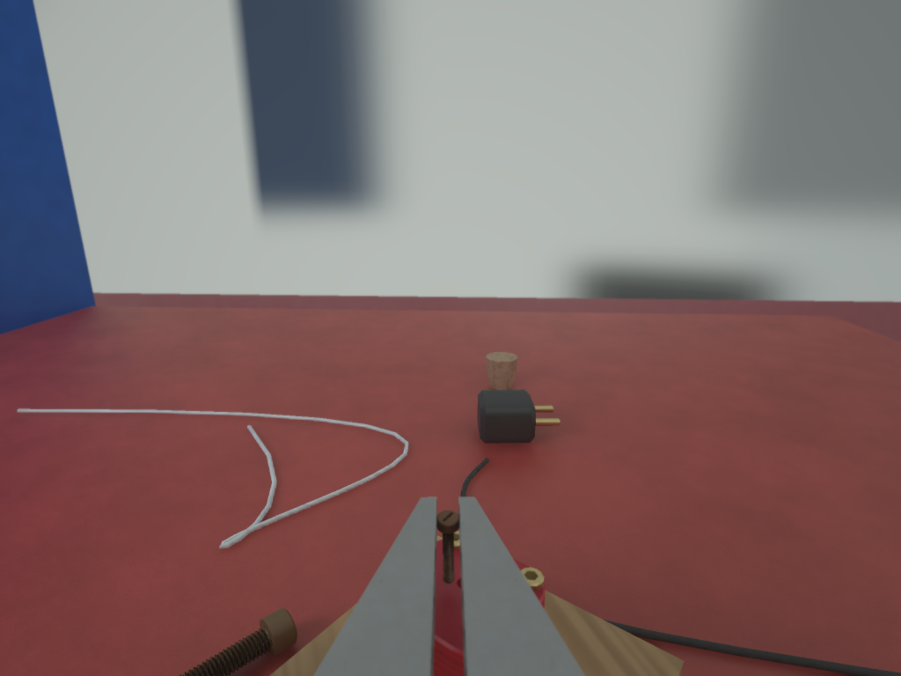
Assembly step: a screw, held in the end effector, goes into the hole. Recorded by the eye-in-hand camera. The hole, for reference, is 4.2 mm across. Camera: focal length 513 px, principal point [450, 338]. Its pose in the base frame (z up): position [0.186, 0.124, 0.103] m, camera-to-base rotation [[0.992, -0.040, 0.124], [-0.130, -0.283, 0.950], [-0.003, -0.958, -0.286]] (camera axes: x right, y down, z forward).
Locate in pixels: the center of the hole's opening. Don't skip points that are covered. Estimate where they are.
[464, 583]
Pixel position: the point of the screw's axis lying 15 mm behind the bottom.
[448, 533]
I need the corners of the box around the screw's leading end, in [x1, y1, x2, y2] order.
[442, 575, 454, 584]
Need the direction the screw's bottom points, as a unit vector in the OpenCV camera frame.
[0.01, 0.94, 0.35]
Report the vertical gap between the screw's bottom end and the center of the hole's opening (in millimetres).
3
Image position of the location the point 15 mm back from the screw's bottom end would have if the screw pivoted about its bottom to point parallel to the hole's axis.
[448, 530]
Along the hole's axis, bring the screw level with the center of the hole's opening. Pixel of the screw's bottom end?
[448, 589]
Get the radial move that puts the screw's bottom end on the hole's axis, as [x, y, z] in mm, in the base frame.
[4.5, 1.8, 0.0]
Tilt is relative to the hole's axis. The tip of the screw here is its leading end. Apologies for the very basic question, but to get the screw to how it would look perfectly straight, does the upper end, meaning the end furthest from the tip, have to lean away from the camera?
Yes
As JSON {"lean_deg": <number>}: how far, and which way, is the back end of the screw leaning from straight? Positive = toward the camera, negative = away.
{"lean_deg": 4}
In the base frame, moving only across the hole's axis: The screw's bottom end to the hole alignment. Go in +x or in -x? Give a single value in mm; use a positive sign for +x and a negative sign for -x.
4
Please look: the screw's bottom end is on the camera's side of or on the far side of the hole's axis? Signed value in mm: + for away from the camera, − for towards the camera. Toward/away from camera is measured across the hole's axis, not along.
-2
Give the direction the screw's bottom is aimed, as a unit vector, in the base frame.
[0.01, 0.07, -1.00]
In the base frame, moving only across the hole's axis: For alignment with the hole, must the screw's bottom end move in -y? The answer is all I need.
No
